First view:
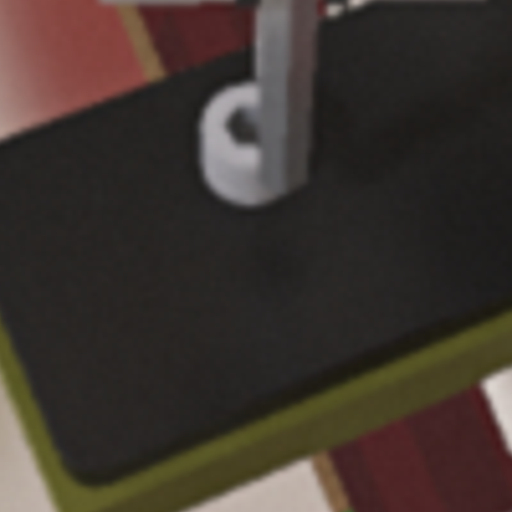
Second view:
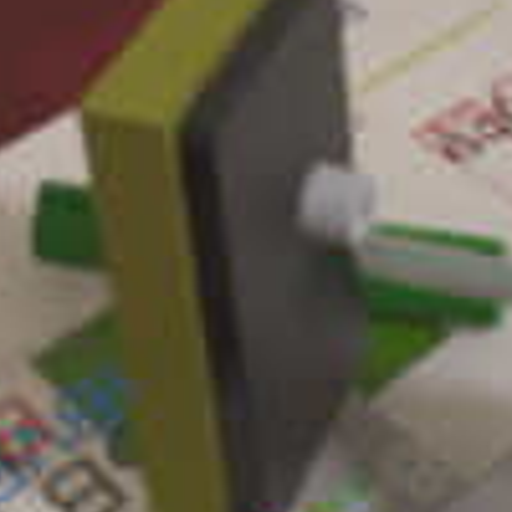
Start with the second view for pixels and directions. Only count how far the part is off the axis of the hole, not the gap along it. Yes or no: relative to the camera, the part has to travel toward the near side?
No

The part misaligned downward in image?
Yes

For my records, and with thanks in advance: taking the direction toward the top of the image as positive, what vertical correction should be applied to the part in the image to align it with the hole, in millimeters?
+6.3 mm

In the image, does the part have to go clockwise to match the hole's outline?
No.

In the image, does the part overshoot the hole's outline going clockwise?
Yes.

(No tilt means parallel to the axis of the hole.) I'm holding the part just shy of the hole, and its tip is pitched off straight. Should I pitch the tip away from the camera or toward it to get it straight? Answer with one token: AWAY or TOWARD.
TOWARD
